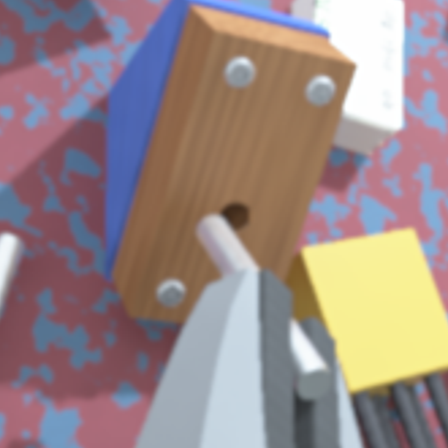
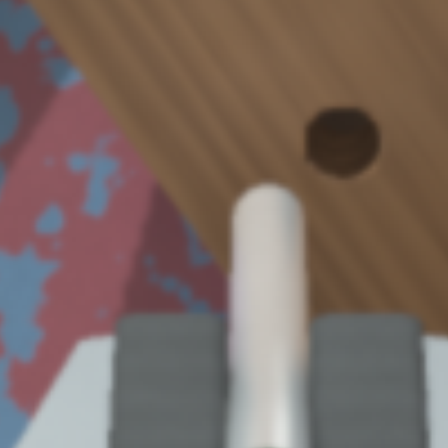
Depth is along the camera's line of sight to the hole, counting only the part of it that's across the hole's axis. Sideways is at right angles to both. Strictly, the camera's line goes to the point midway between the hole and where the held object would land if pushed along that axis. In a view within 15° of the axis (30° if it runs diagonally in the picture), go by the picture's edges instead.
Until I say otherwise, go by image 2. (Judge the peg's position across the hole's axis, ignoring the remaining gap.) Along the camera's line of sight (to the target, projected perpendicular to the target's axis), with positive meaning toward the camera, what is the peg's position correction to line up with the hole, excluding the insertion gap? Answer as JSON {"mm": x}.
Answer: {"mm": 3.8}

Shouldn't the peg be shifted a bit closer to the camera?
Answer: Yes

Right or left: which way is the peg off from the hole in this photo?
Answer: It's off to the left.

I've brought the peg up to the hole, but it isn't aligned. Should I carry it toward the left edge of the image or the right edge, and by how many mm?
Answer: The right edge, 4.6 mm

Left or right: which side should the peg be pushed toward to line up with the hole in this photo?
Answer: right

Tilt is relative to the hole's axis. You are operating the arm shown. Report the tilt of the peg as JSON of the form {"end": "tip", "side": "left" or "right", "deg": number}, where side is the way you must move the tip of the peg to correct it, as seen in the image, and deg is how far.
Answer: {"end": "tip", "side": "right", "deg": 3}
